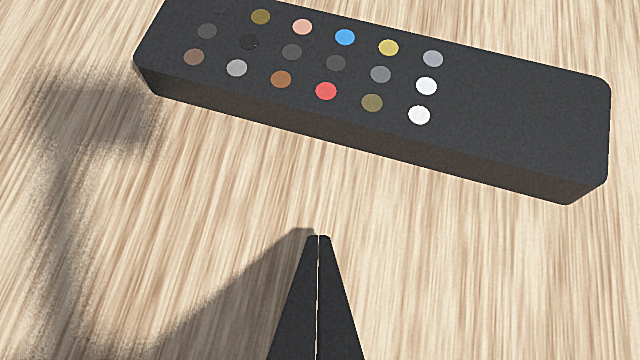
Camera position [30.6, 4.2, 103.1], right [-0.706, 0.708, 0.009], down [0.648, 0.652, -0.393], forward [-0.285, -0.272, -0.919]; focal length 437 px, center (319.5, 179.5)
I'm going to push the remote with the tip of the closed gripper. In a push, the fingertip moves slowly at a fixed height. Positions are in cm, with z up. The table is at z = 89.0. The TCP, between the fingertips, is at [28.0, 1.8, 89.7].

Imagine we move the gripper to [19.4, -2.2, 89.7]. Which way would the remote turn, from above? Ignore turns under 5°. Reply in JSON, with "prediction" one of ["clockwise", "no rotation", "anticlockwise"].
{"prediction": "anticlockwise"}

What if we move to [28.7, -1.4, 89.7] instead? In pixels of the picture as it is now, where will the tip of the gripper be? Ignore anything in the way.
[235, 191]

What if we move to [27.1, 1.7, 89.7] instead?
[338, 222]
